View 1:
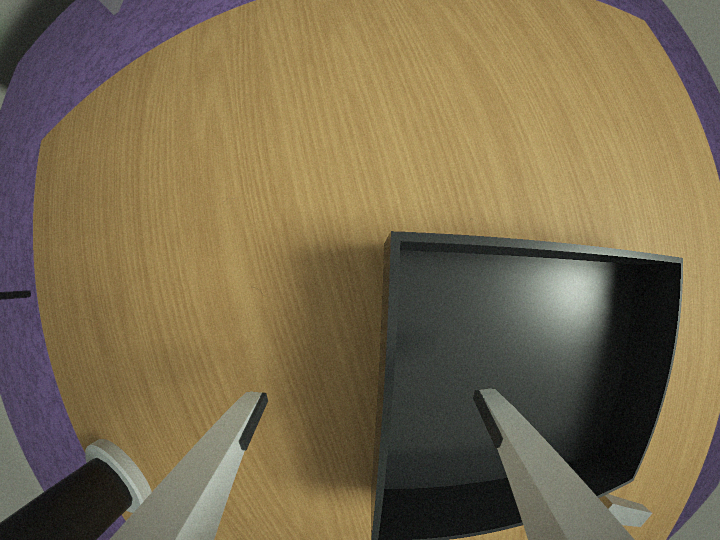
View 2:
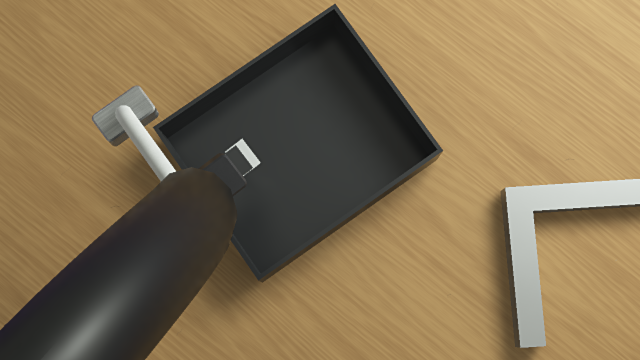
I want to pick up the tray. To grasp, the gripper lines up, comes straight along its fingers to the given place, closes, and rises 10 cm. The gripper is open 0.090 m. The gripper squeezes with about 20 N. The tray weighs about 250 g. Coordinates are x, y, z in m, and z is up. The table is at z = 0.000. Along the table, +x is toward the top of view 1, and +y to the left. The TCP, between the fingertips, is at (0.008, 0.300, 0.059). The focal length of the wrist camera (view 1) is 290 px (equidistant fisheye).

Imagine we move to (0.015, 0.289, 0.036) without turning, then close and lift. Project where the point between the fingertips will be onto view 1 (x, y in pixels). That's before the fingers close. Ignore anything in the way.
(393, 367)

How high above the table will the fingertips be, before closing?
0.036 m

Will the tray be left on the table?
No.

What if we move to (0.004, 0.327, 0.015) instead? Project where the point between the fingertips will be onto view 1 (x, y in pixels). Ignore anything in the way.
(322, 373)

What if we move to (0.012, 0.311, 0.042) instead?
(347, 377)

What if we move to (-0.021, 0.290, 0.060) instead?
(391, 455)
